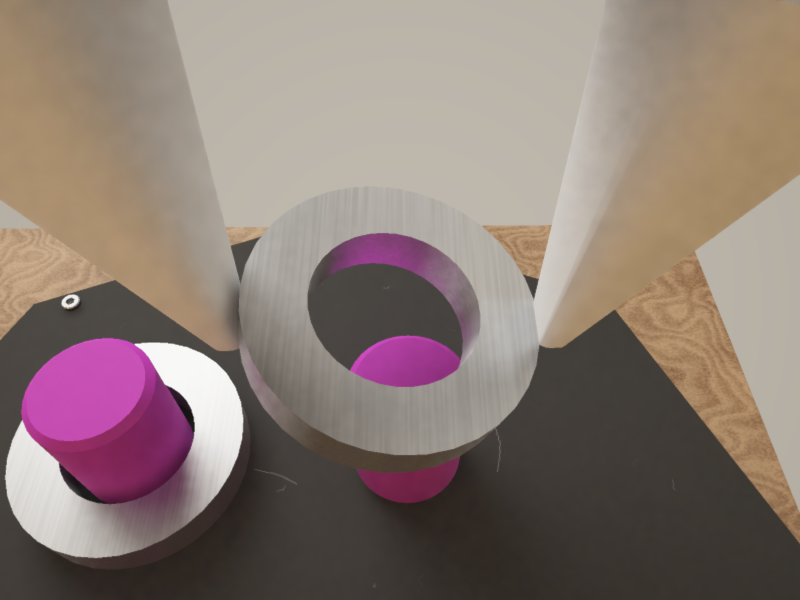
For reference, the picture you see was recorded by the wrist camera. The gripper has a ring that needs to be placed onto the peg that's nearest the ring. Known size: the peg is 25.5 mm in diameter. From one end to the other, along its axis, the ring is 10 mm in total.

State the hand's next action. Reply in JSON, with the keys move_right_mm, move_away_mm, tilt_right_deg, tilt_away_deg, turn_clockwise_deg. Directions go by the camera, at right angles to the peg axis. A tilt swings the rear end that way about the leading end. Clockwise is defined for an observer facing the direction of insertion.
{"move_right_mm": 4.9, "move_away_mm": -2.8, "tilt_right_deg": -13, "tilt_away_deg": 6, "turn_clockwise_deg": 0}
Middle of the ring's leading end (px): [384, 331]
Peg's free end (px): [409, 384]
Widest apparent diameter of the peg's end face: 112 px
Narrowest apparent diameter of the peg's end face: 98 px
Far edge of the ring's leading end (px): [389, 220]
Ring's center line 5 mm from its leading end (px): [390, 318]
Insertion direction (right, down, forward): [-0.01, 0.60, 0.80]
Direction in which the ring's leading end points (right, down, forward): [-0.23, 0.51, 0.83]
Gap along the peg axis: 1.47 cm
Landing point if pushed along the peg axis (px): [385, 372]
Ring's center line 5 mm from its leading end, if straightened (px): [384, 315]
